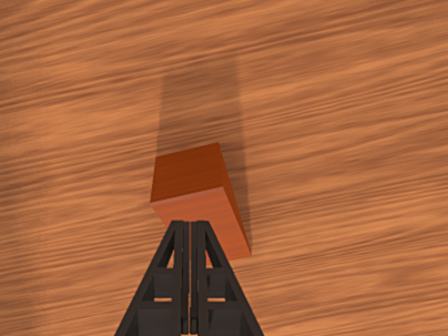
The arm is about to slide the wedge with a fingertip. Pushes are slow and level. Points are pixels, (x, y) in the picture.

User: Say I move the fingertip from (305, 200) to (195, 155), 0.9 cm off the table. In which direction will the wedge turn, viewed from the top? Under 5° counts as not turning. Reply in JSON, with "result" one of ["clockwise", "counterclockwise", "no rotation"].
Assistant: {"result": "counterclockwise"}
